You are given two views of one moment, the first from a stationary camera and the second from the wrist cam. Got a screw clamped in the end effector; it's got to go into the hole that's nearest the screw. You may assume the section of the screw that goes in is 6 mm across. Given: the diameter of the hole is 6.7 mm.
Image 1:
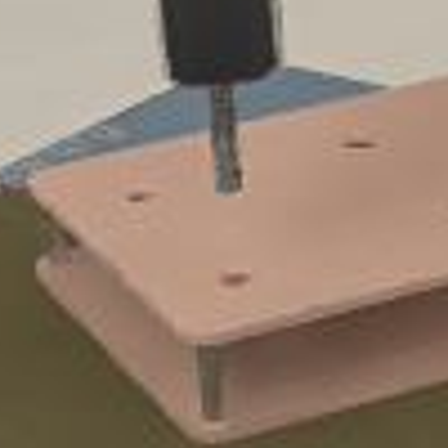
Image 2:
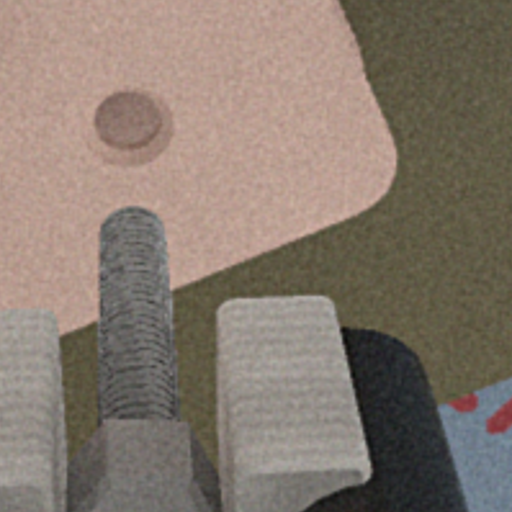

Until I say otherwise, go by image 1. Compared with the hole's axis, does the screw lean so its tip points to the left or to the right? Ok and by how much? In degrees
0.0°

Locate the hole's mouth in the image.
(235, 275)

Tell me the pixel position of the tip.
(228, 188)

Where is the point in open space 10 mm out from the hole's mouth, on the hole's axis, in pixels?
(232, 230)

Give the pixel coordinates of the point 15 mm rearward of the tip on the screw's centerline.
(223, 120)

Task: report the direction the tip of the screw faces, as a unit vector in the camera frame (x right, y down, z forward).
[0.06, 0.96, 0.26]

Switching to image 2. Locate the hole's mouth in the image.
(127, 127)

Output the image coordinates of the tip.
(132, 233)

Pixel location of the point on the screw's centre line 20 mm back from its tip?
(137, 378)

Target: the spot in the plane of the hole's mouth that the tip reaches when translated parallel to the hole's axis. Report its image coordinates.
(128, 127)

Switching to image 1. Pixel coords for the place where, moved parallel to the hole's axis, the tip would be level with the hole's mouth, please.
(235, 275)
